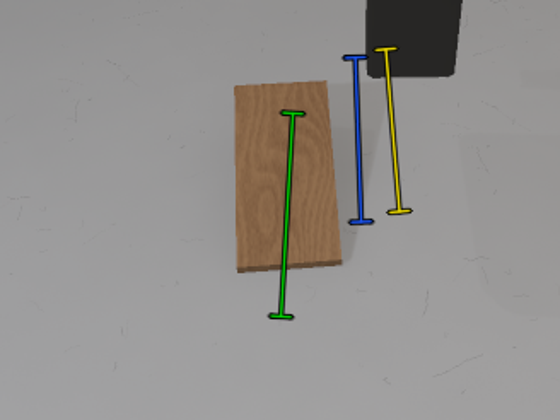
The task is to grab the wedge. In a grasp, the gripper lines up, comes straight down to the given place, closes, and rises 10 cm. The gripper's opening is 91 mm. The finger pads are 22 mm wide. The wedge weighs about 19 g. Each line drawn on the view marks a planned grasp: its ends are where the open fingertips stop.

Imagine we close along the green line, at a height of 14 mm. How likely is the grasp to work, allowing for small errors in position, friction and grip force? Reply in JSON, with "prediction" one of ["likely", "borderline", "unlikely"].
{"prediction": "unlikely"}
